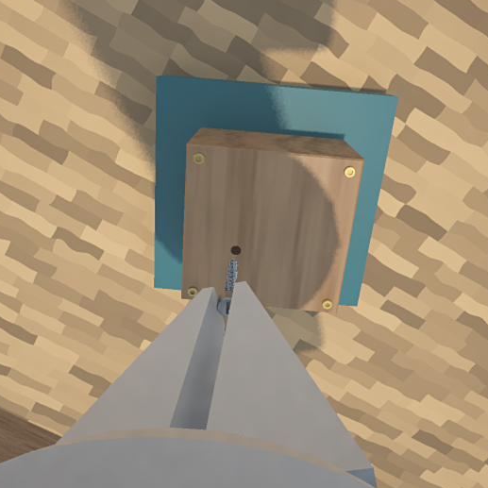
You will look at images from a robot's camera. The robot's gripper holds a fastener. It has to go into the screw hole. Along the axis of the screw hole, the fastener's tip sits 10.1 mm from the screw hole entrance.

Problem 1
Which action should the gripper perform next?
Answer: It's lined up and straight, so slide it straight in.
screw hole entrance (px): (235, 250)
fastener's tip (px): (233, 262)
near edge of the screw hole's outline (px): (236, 245)
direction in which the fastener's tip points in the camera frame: [0.03, -0.28, 0.96]
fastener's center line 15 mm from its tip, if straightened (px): (230, 284)
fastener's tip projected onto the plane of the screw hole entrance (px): (235, 250)
